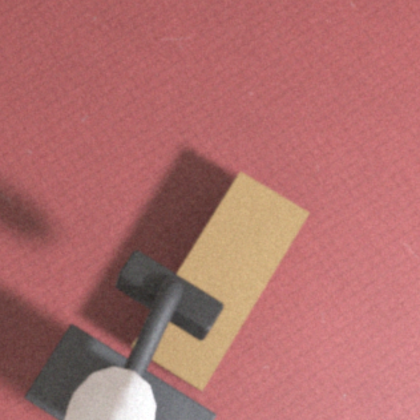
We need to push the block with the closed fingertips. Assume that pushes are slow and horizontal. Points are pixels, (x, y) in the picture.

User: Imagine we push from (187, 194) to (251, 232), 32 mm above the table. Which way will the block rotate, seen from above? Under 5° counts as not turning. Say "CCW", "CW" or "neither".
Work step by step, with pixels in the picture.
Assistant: In the picture, it goes mostly right.
The center of mass is at (220, 282).
The push's line passes above the center of mass.
Pushing right, above the center of mass, turns it clockwise.
Answer: CW
